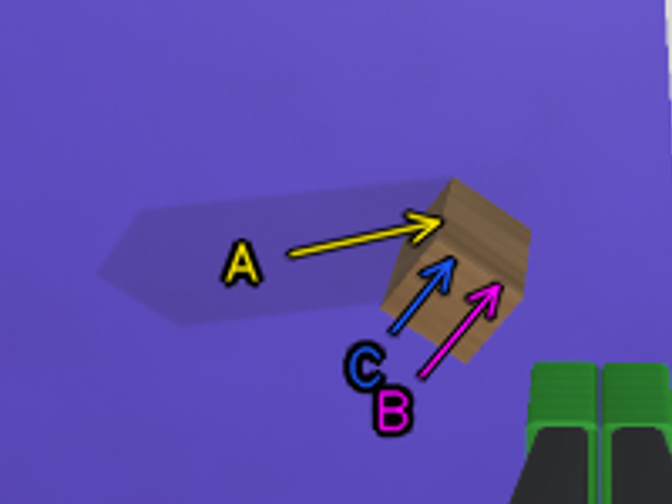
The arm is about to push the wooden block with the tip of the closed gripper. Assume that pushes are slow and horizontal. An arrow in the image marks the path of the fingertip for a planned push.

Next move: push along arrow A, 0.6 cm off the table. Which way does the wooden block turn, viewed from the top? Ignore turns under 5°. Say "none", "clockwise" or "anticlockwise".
clockwise
